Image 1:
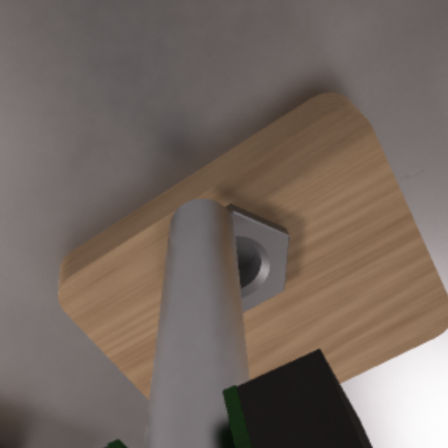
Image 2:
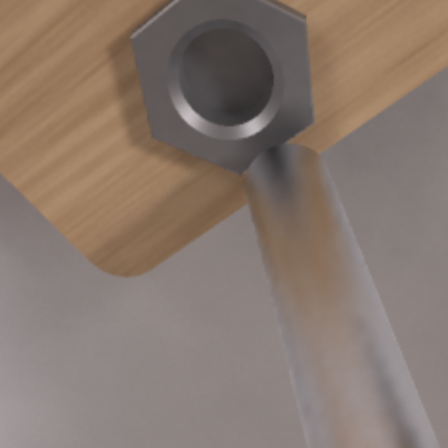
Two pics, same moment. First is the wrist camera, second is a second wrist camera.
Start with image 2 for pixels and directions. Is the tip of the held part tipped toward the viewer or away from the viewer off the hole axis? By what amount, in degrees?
6° toward
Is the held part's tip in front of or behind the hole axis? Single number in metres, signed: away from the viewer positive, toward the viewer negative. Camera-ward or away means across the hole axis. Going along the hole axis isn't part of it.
0.0152
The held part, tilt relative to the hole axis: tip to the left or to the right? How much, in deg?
9° left
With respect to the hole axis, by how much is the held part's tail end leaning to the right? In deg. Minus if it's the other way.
9
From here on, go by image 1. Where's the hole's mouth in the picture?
x=231, y=269
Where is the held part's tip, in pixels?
x=201, y=229
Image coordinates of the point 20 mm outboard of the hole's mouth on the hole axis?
x=245, y=313
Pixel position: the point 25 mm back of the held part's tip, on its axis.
x=201, y=275
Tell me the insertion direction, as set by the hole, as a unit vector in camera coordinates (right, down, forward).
[-0.06, -0.62, 0.78]
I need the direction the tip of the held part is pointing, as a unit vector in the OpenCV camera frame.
[0.09, -0.53, 0.84]
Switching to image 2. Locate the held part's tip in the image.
x=287, y=184
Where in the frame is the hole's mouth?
x=225, y=82
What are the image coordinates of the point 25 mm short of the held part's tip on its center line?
x=312, y=262
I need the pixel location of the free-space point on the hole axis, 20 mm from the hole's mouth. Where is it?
x=220, y=122
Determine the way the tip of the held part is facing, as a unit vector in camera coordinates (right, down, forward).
[-0.20, -0.70, 0.68]
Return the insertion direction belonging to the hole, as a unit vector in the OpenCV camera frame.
[-0.06, -0.63, 0.77]
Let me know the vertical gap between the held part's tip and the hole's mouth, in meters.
0.0067
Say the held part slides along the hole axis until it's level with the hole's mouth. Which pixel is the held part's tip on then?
x=286, y=169
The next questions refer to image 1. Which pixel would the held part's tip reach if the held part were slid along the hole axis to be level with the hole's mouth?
x=198, y=216
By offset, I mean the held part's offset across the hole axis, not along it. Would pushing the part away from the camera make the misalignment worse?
No
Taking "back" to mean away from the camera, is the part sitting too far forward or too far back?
too far forward
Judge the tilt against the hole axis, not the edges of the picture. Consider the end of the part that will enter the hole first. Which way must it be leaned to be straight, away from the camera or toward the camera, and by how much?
Toward the camera, 9°
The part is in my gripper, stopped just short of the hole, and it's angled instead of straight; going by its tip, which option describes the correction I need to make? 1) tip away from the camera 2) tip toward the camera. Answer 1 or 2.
2
